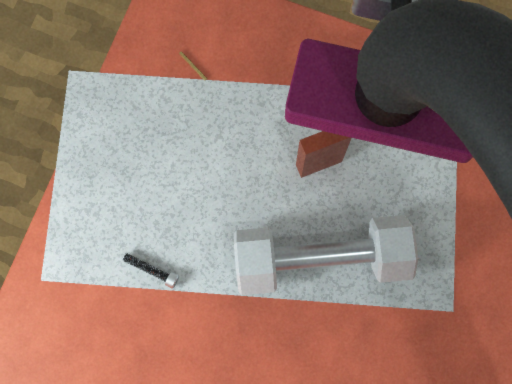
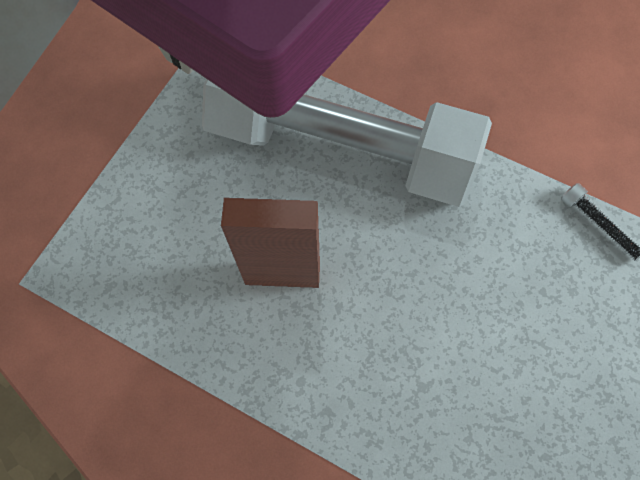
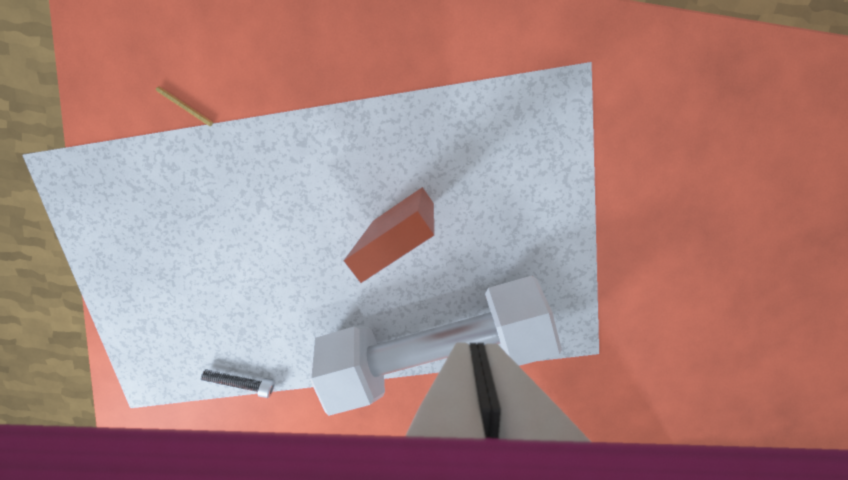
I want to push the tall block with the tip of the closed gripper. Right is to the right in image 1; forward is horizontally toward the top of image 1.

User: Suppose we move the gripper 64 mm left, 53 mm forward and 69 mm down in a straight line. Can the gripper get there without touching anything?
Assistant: Yes.
